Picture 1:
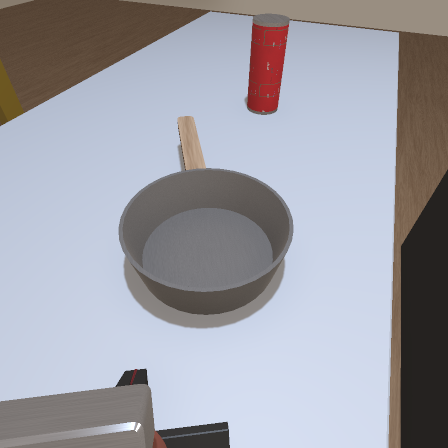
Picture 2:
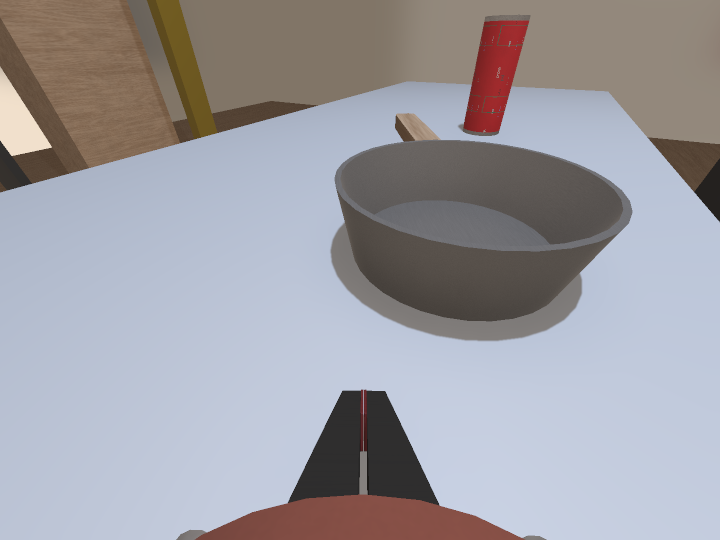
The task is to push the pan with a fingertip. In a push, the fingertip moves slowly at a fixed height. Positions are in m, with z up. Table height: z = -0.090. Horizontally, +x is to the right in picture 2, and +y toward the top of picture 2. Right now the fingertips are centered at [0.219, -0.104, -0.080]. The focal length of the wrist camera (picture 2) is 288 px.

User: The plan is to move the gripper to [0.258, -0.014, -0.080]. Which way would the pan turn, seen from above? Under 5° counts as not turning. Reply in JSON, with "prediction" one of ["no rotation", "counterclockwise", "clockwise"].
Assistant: {"prediction": "no rotation"}

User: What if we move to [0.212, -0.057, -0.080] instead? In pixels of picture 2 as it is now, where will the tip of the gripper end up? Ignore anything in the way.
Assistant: [348, 309]

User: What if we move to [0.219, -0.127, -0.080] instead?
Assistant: [364, 484]

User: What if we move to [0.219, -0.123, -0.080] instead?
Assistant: [364, 466]

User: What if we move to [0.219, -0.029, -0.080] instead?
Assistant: [362, 272]

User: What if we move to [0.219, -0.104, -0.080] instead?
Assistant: [362, 405]
